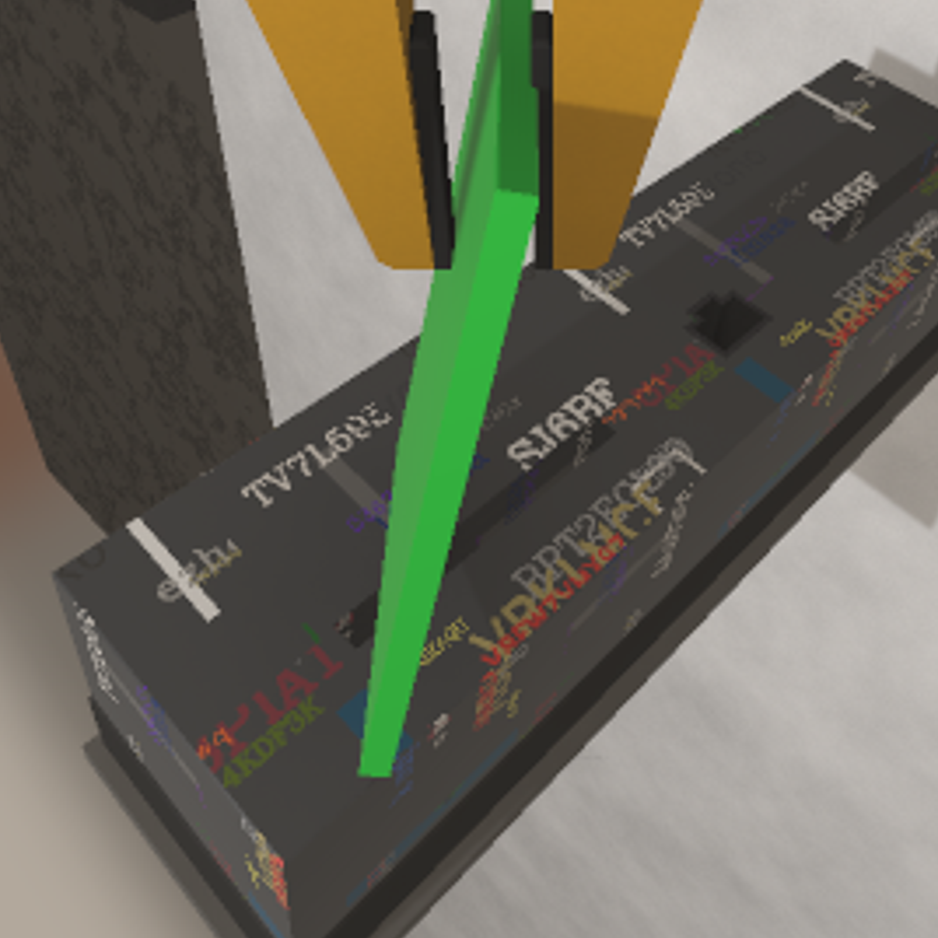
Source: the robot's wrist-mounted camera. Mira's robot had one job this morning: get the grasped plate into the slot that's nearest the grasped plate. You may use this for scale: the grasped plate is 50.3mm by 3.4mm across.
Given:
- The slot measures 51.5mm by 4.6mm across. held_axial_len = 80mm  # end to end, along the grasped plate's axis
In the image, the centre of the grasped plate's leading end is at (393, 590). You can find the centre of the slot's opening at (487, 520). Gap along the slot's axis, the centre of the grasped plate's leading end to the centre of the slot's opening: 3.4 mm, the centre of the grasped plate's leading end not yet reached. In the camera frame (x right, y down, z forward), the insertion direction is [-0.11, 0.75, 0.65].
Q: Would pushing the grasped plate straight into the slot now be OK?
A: Not yet. Swing the grasped plate's rear end 6.5° to the left and 7.1° nearer to the camera, pivoting on its tip. Roll it 43.7° clockwise, as seen from its rear end. Shift the grasped plate 12.0 mm to the right and 13.6 mm further from the camera. Then guide it straight in.
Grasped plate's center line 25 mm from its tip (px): (423, 457)
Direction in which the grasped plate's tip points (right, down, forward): [-0.22, 0.81, 0.54]
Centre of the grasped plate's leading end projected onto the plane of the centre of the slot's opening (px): (393, 603)
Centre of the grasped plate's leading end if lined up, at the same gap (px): (489, 506)
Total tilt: 9.6°
